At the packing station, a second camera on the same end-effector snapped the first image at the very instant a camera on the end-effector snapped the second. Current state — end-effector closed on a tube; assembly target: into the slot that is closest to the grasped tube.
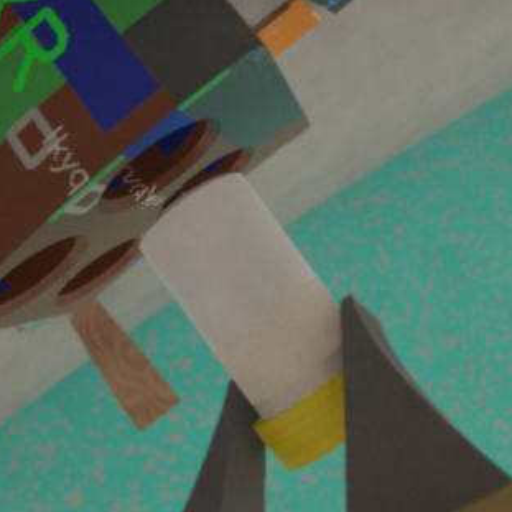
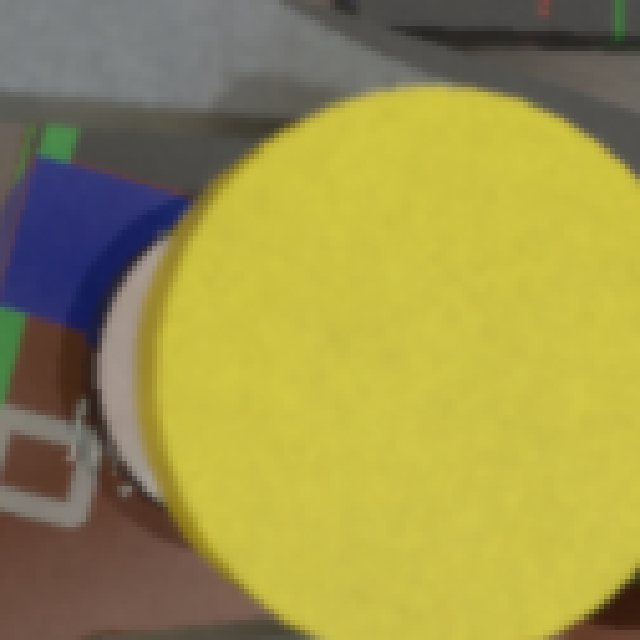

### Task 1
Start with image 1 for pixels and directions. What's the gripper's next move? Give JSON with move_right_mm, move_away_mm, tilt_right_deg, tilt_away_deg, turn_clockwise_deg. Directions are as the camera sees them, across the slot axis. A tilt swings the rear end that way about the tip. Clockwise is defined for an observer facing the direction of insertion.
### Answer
{"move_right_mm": 0.2, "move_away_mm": 0.5, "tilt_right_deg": 0, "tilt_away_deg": 0, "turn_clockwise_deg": 0}
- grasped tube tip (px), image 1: (188, 207)
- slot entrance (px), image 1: (159, 167)
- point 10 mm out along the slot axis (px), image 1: (189, 207)
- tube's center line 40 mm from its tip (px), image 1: (312, 380)
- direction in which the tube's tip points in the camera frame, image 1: [-0.58, -0.81, -0.09]
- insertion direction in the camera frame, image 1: [-0.59, -0.80, -0.09]
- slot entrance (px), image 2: (241, 371)
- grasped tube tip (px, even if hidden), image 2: (258, 370)
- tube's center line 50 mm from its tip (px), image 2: (441, 375)
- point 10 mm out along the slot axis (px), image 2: (265, 370)
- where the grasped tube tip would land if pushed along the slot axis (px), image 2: (235, 371)
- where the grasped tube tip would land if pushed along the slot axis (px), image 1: (158, 167)
